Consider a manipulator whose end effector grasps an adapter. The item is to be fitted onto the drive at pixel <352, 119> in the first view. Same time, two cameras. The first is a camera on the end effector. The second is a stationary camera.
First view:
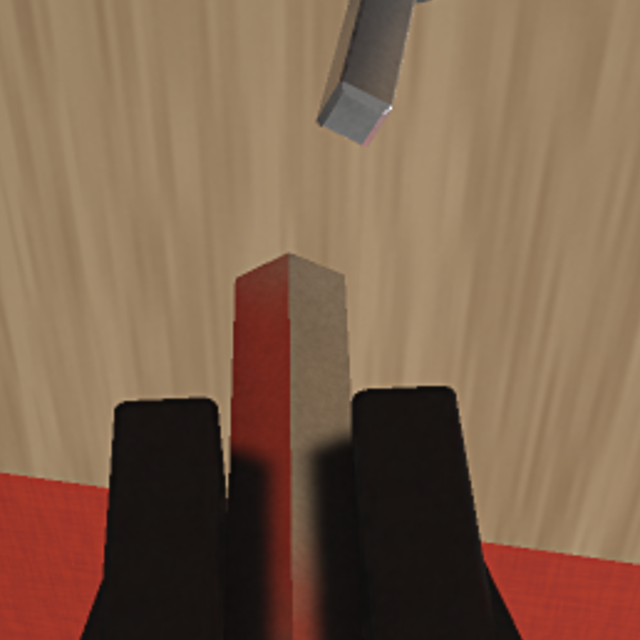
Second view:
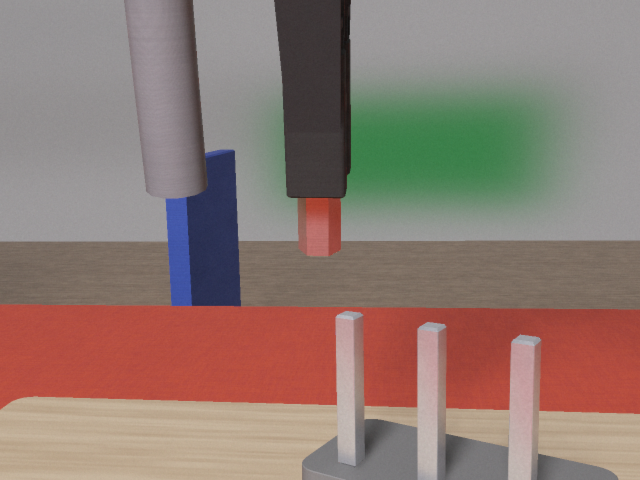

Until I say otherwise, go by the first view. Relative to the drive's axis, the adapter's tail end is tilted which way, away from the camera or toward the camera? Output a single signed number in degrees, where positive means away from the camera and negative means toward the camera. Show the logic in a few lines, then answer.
If it were straight, the adapter would be seen about 45° from end-on
It's seen about 42° from end-on
Its tail end leans 45 - 42 = 3° toward the camera, so its leading end points away from the camera
So: -3
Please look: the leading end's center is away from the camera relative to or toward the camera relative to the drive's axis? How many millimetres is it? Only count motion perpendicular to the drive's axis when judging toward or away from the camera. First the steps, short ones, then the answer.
The first view: leading end at (290, 298), drive at (352, 119)
The second view: leading end at (319, 250), drive at (349, 313)
Let g be the gap along the axis, d the offset away from the first view's camera, and s the offset to the right in the first view
s ≈ -1.7 mm
In the first view it looks 18.7 mm out along the axis: 0.6 g + 0.8 d + 0.01 s = 18.7
In the second view it looks 19.1 mm out along the axis: 0.97 g + 0.07 d - 0.25 s = 19.1
Solving: g = 18.6 mm, d = 9.5 mm
So: away, 9.5 mm
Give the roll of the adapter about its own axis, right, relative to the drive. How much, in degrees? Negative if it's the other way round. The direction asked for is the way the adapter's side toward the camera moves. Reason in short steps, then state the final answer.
Across its leading end, its midline runs from (237, 299) to (344, 296)
Matched to the drive, that would run from (241, 281) to (339, 314)
So it's rolled about 26° left
So: -26
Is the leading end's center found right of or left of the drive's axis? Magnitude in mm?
left, 1.7 mm
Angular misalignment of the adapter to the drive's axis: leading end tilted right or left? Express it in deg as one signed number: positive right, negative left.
-10
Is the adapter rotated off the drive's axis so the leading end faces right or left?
left
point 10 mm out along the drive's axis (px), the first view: (338, 179)
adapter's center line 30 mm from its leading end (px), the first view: (293, 532)
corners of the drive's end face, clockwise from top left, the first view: (341, 90), (386, 112), (363, 147), (319, 126)
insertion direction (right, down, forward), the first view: [0.19, -0.74, 0.65]
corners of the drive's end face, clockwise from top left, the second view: (337, 314), (346, 310), (361, 312), (352, 316)
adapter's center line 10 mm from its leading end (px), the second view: (319, 218)
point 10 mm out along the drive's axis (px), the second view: (348, 280)
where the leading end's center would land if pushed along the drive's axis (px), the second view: (320, 310)
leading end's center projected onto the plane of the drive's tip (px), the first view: (320, 183)
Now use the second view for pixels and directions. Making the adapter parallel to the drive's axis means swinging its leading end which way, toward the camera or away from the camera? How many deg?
toward, 11 degrees
